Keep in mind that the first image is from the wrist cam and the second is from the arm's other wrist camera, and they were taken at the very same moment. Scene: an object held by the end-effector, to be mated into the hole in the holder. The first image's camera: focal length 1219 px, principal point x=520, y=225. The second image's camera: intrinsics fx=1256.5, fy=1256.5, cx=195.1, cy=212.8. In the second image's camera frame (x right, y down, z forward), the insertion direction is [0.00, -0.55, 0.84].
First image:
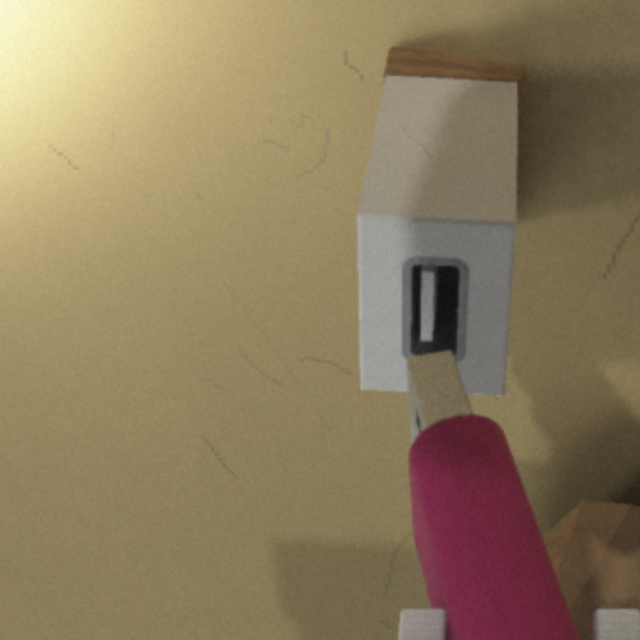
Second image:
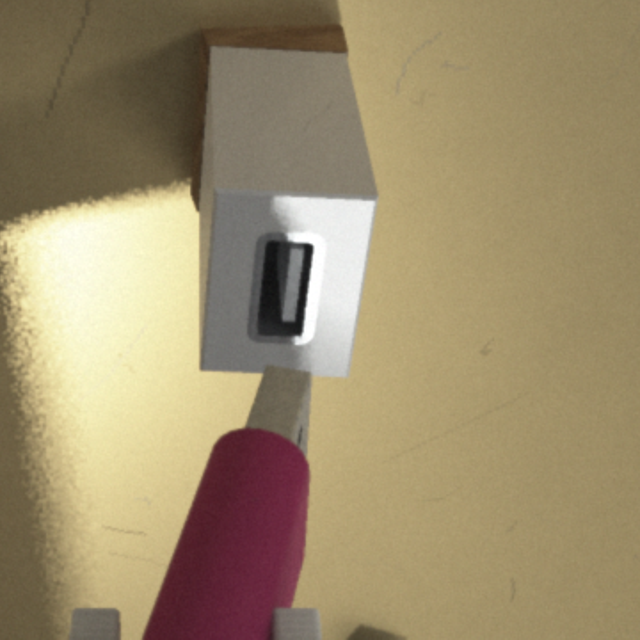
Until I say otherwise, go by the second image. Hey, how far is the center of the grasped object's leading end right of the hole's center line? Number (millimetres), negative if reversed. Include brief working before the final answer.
Leading end at x=286, y=414, hole at x=285, y=289
Gap along the axis ≈ 17.2 mm
Pushed straight in, it lands at x=277, y=306
Its miss has a component of 9.3 px left
Scale that way ≈ 9.29 px/mm
Offset = 9.3 / 9.29 = 1.0 mm
Answer: -1.0
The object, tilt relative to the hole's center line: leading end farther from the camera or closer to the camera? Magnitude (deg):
farther, 3°
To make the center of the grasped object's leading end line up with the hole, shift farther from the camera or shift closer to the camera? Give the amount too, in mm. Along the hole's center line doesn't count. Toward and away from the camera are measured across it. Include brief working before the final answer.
The second image: leading end at x=286, y=414, hole at x=285, y=289
The first image: leading end at x=431, y=399, hole at x=434, y=311
Let g be the gap along the axis, d the offset away from the second image's camera, and s the offset to the right in the second image
s ≈ -1.0 mm
In the second image it looks 12.1 mm out along the axis: 0.6 g + 0.8 d = 12.1
In the first image it looks 8.6 mm out along the axis: 0.61 g - 0.77 d + 0.18 s = 8.6
Solving: g = 17.2 mm, d = 2.2 mm
Answer: closer, 2.2 mm
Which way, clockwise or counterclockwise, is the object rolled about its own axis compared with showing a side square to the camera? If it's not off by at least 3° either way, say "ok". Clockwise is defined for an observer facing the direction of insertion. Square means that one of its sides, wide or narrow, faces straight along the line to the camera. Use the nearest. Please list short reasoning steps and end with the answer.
Across its leading end, its midline runs from x=264, y=410 to x=309, y=419
Square to the camera, that would run from x=264, y=407 to x=309, y=422
So it's rolled about 11° counterclockwise
Answer: counterclockwise
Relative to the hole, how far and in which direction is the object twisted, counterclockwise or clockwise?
It's twisted 3° counterclockwise.
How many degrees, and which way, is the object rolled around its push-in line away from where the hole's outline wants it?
3° counterclockwise.
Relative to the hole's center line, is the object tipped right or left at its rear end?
left
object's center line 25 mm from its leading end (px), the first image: x=492, y=598
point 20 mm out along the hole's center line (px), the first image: x=422, y=436
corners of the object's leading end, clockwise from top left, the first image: x=405, y=356, x=451, y=348, x=455, y=439, x=411, y=447
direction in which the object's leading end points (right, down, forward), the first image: [-0.26, -0.54, 0.80]
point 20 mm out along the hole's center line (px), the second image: x=297, y=417
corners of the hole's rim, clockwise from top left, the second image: x=266, y=239, x=315, y=242, x=303, y=337, x=255, y=335
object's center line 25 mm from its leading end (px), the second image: x=224, y=615
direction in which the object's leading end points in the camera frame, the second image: [0.26, -0.52, 0.82]
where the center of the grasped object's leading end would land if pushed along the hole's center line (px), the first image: x=440, y=295
